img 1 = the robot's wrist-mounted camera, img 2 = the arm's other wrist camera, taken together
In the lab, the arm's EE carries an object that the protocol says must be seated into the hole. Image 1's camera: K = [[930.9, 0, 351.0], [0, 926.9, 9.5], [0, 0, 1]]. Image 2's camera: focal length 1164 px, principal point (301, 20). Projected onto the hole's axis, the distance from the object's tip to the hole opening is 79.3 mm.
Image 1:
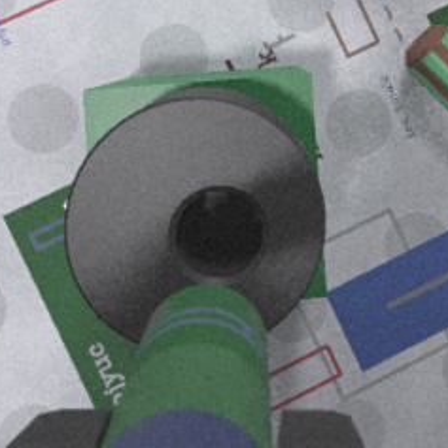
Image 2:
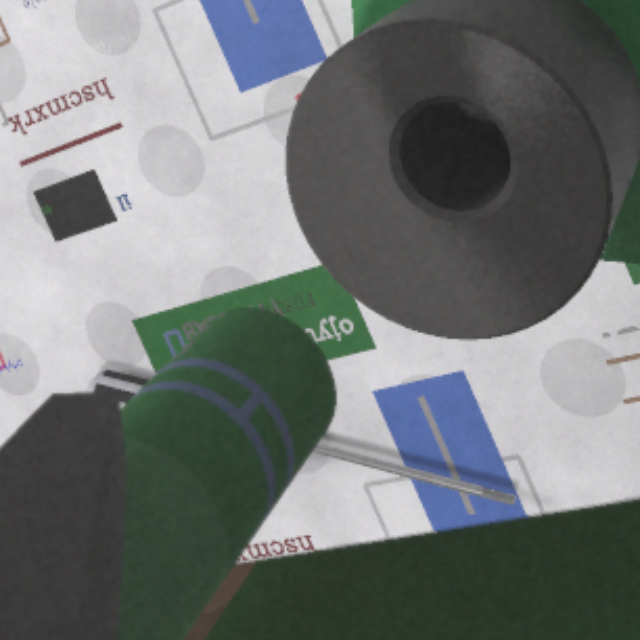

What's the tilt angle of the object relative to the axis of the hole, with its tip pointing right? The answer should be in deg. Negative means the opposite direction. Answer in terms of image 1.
0.0
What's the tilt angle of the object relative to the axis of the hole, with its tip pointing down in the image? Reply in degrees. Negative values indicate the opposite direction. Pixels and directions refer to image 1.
0.0
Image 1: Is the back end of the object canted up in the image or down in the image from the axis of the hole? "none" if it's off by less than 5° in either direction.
none
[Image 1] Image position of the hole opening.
(219, 235)
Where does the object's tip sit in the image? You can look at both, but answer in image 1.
(205, 345)
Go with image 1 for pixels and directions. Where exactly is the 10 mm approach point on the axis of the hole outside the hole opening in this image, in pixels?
(217, 245)
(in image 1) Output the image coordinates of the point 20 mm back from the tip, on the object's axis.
(197, 397)
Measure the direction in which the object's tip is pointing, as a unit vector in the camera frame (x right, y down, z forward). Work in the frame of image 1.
[-0.11, 0.04, 0.99]
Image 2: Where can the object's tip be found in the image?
(264, 379)
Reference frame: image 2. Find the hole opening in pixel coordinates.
(451, 159)
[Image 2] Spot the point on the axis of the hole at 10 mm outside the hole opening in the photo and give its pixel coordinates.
(435, 179)
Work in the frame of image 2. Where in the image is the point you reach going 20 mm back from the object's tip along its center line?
(180, 478)
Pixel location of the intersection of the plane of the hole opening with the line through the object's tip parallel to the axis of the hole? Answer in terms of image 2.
(451, 155)
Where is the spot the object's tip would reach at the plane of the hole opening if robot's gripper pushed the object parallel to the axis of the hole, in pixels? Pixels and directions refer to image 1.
(222, 235)
